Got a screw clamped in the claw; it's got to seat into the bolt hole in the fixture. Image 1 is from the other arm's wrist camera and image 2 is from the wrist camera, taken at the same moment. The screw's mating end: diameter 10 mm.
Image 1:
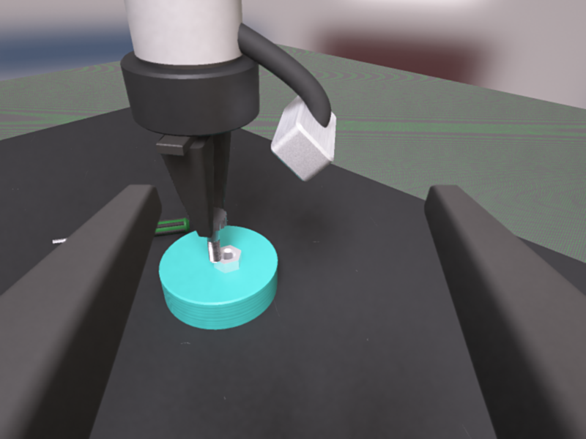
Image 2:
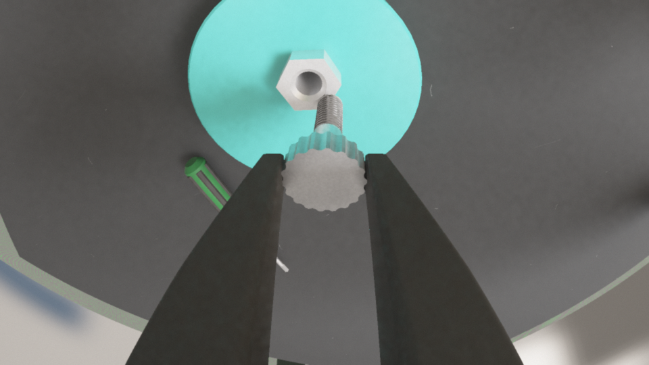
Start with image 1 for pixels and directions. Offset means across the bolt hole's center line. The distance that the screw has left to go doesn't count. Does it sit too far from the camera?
No.
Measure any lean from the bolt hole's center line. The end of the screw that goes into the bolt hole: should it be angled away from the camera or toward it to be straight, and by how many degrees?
Away from the camera, 2°
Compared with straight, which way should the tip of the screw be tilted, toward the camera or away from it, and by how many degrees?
Away from the camera, 2°
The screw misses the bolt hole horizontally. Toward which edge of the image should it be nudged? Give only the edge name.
right
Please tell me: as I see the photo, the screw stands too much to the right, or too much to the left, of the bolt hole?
Too much to the left
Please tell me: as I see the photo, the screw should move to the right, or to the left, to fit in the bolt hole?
To the right
